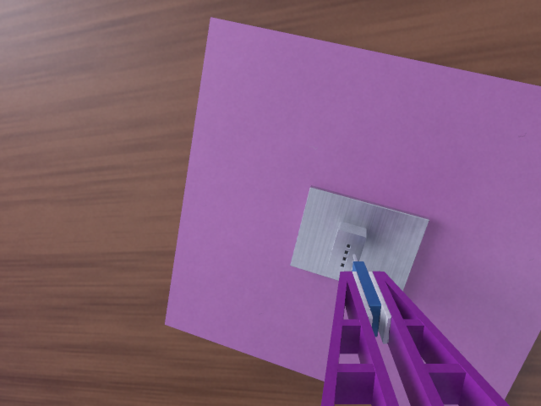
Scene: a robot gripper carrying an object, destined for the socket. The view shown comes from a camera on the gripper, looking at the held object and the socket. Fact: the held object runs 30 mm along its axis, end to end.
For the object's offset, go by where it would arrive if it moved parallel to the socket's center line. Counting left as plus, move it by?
3.0 mm
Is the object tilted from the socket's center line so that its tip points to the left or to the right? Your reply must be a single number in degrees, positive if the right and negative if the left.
-14
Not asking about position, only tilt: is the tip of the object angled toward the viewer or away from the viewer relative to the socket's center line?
Toward
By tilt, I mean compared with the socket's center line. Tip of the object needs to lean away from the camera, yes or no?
Yes
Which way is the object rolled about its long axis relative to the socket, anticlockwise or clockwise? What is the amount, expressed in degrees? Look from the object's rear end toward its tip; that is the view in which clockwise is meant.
Anticlockwise, 12°
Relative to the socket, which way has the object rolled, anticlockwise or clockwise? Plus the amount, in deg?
Anticlockwise, 12°
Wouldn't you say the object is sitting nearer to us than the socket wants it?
No
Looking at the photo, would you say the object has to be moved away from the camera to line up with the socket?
No
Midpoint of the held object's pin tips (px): (353, 264)
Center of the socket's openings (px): (345, 255)
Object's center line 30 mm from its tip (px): (373, 321)
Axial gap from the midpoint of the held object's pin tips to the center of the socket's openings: 0.17 cm
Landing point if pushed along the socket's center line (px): (353, 262)
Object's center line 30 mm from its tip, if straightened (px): (348, 309)
